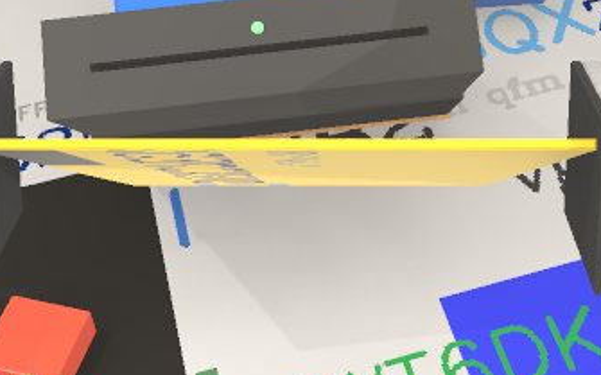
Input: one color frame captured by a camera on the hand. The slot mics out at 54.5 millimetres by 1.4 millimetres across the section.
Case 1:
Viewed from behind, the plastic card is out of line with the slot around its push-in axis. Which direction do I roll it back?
Counterclockwise
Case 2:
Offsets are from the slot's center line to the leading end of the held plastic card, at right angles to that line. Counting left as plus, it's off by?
-8.2 mm
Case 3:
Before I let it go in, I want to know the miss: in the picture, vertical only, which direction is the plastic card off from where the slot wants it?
Down
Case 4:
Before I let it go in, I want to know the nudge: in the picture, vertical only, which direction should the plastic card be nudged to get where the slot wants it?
Up
